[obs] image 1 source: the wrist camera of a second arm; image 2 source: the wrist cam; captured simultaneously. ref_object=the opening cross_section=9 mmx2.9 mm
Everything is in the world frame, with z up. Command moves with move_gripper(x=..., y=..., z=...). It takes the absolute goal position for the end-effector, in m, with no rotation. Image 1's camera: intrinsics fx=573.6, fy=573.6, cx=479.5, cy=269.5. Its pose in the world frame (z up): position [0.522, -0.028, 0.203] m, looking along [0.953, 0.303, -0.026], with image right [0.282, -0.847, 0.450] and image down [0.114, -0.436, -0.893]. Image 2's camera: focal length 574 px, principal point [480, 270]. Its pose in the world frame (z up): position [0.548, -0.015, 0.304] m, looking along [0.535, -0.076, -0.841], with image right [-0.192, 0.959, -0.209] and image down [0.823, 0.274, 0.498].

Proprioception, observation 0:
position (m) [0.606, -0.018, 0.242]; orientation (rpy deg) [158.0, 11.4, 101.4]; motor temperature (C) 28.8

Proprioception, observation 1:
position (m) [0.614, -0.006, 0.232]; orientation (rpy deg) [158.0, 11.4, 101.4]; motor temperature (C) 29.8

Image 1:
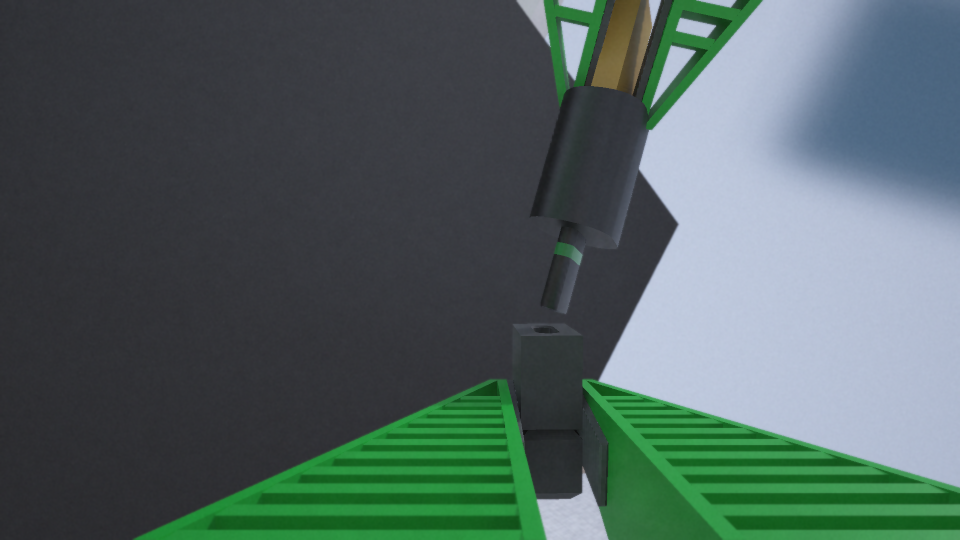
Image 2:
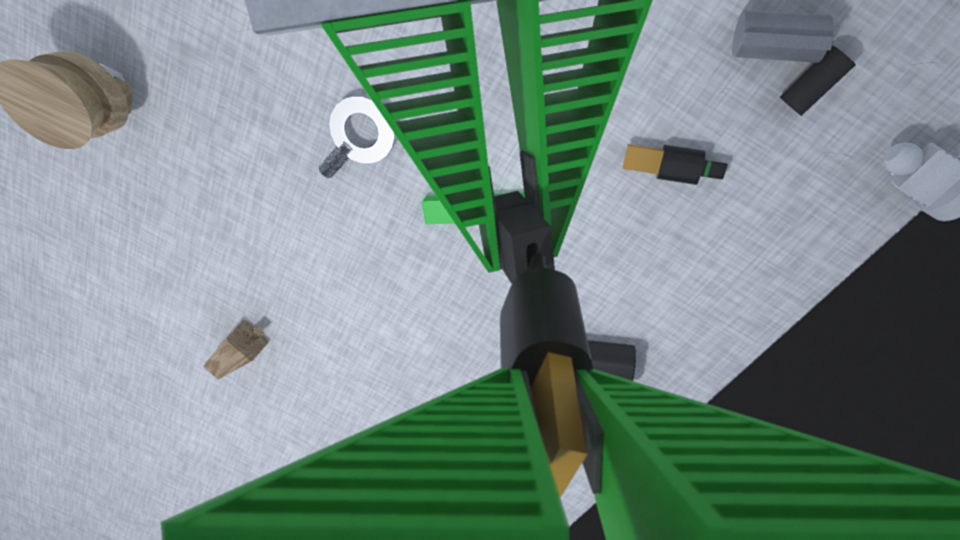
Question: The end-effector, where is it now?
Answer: [0.614, -0.006, 0.232]
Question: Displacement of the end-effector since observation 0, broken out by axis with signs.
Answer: [0.008, 0.012, -0.010]
